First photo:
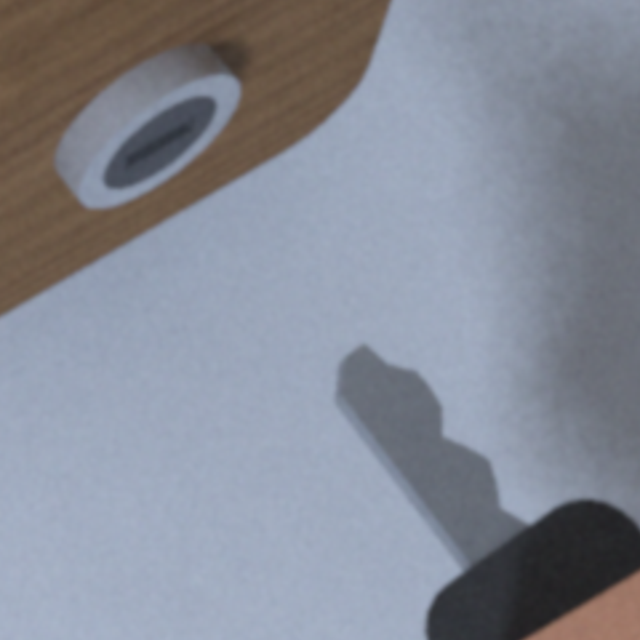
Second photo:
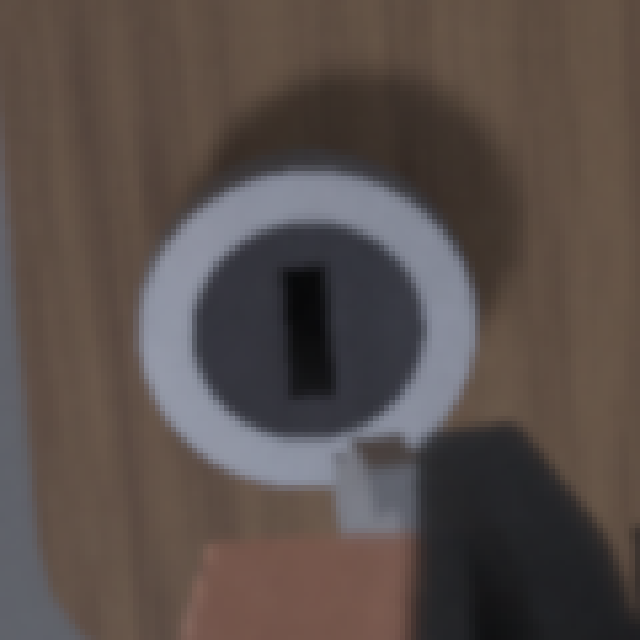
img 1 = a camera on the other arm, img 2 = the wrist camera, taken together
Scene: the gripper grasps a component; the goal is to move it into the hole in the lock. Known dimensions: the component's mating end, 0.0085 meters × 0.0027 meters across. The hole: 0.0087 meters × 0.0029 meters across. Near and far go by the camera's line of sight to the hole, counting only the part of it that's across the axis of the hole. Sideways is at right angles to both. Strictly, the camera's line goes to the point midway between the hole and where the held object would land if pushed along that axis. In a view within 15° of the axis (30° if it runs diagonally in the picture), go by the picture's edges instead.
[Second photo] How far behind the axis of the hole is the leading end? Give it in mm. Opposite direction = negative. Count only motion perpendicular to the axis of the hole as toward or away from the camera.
-2.9
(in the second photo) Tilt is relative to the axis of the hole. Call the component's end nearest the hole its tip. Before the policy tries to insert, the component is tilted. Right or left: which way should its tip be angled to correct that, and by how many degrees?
Right, 9 degrees
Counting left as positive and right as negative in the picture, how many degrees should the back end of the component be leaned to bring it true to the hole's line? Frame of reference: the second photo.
9°
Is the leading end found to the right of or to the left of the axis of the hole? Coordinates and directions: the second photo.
right
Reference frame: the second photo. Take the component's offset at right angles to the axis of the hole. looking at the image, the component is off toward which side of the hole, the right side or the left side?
the right side
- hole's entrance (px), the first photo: [159, 142]
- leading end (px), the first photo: [351, 353]
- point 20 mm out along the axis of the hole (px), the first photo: [273, 286]
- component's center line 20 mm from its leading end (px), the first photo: [474, 512]
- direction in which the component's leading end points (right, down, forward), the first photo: [-0.57, -0.80, 0.21]
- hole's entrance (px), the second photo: [308, 331]
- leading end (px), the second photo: [359, 473]
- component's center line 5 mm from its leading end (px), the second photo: [378, 504]
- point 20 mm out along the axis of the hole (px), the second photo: [320, 456]
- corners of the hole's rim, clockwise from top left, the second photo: [279, 266], [328, 263], [337, 395], [289, 399]
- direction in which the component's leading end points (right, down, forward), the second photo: [-0.25, -0.20, 0.95]
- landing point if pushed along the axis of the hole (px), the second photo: [335, 283]
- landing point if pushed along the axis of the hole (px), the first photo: [180, 138]
